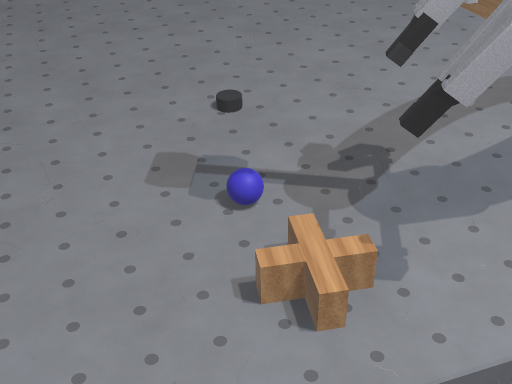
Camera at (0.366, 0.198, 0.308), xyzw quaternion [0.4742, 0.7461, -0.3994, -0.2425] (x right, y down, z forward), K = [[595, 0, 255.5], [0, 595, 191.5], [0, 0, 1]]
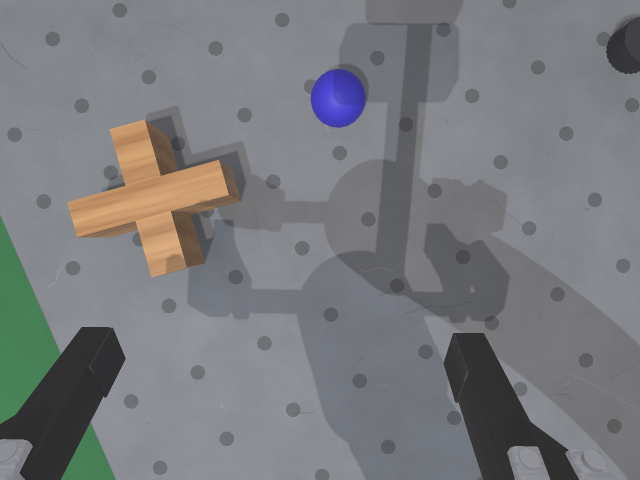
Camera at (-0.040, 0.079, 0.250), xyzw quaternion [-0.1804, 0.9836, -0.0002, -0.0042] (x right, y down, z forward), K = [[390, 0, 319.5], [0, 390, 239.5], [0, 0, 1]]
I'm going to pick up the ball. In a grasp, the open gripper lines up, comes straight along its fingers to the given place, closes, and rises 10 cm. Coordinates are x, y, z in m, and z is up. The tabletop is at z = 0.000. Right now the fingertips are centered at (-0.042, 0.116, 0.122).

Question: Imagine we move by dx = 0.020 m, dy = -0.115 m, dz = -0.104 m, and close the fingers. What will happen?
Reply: It's held firmly, and lifts cleanly.

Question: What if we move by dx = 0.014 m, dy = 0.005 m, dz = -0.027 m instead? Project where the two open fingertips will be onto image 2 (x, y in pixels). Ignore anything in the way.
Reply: (117, 324) and (389, 328)

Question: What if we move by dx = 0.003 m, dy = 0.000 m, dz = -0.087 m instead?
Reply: (194, 299) and (389, 302)

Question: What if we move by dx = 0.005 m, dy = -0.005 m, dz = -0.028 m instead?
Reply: (146, 309) and (415, 313)
